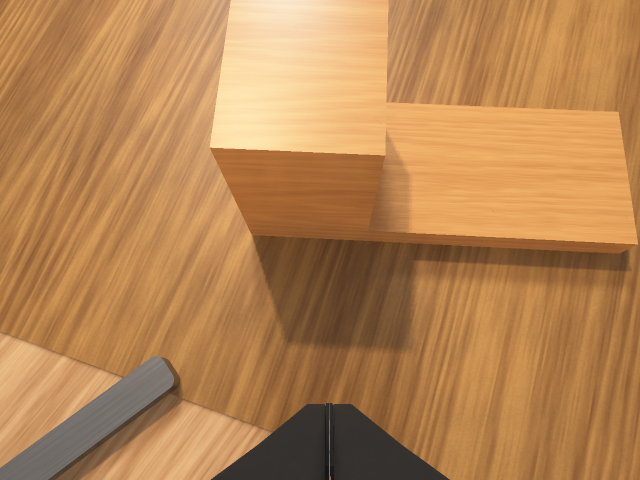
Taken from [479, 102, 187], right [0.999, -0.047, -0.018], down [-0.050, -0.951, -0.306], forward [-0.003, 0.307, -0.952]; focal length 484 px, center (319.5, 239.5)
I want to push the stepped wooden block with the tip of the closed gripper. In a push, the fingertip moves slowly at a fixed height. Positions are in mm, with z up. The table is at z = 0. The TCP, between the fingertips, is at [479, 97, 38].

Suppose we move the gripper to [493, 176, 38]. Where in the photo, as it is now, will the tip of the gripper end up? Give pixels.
[359, 166]

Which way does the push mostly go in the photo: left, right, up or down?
up

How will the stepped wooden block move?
It slides along with almost no turn.
